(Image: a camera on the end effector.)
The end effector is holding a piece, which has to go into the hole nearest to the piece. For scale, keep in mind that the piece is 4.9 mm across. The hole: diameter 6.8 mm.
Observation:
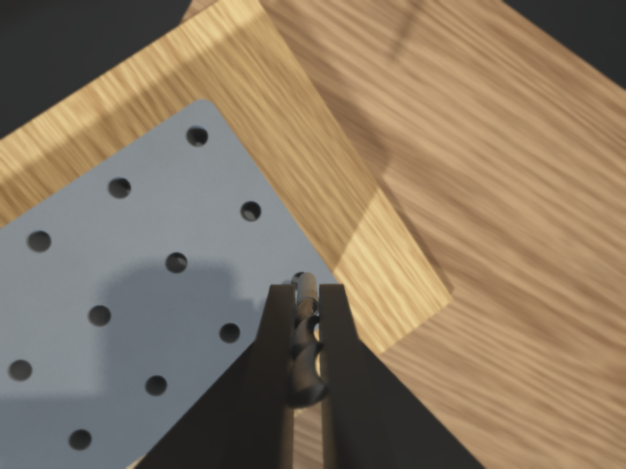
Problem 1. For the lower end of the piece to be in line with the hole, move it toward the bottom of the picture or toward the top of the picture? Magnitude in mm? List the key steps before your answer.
Leading end at (307, 280), hole at (301, 281)
Gap along the axis ≈ 24.5 mm
Pushed straight in, it lands at (299, 266)
Its miss has a component of 14.9 px toward the top of the picture
Scale that way ≈ 2.84 px/mm
Offset = 14.9 / 2.84 = 5.2 mm
Answer: down, 5.2 mm
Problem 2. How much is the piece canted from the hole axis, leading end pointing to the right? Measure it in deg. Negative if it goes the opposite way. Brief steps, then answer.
Leading end at (307, 280)
50 mm back along its center line: (307, 357)
If it were straight, that would be at (345, 351)
The difference has a component of 37.4 px to the left
At about 7.2 px/mm, that's 37.4 / 7.2 = 5.2 mm
Its tail end leans asin(5.2 / 50) = 6° that way, so its leading end points to the right
Answer: 6
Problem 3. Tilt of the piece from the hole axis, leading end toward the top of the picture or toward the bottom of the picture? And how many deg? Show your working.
Leading end at (307, 280)
50 mm back along its center line: (307, 357)
If it were straight, that would be at (345, 351)
The difference has a component of 4.8 px toward the bottom of the picture
At about 7.09 px/mm, that's 4.8 / 7.09 = 0.7 mm
Its tail end leans asin(0.7 / 50) = 1° that way, so its leading end points toward the top of the picture
Answer: up, 1°
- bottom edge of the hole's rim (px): (301, 291)
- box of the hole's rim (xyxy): [291, 272, 311, 291]
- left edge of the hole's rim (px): (291, 282)
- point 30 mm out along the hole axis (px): (311, 304)
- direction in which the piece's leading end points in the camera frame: [-0.02, -0.08, 1.00]
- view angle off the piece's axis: 12°
